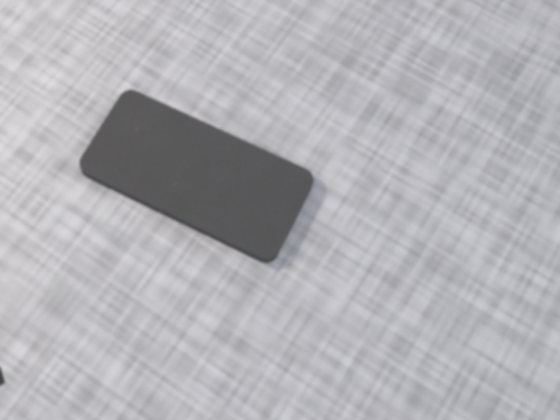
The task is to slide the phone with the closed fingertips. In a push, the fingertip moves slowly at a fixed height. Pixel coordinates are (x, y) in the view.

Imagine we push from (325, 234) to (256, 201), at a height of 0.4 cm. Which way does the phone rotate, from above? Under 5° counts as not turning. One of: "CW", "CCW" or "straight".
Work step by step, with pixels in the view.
In the view, it goes mostly left.
The center of mass is at (196, 173).
The push's line passes through the center of mass.
Pushing left, through the center of mass, slides it with almost no turn.
Answer: straight
